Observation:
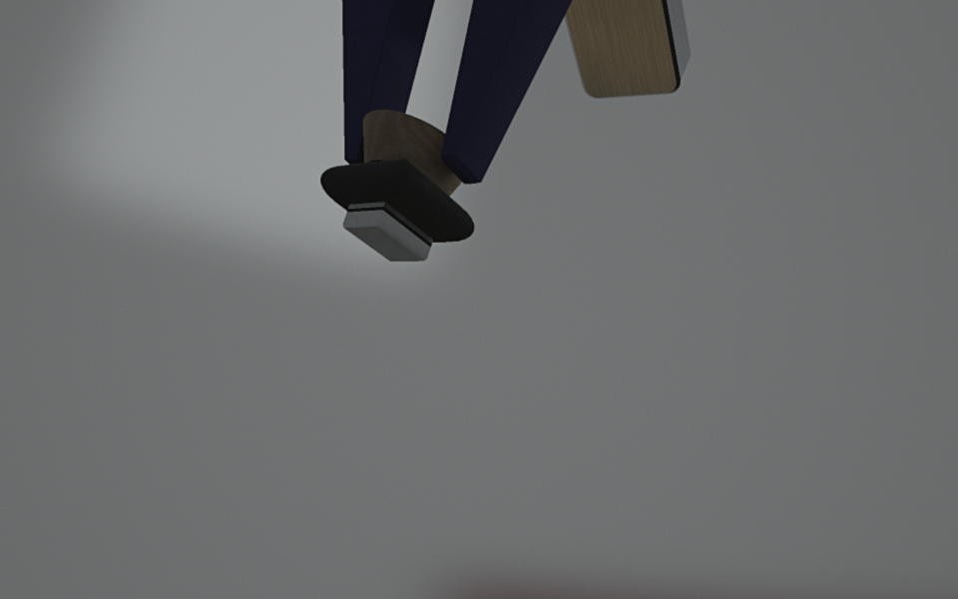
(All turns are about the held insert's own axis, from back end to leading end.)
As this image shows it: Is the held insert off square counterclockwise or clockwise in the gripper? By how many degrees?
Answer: 9.8 degrees counterclockwise
